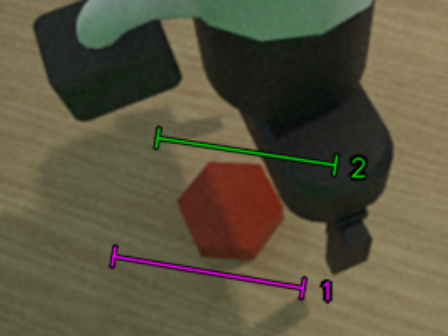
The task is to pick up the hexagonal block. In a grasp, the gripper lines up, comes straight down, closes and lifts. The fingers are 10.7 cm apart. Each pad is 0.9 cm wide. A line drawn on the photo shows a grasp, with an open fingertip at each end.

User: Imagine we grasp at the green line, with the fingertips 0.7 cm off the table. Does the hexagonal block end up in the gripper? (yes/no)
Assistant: no
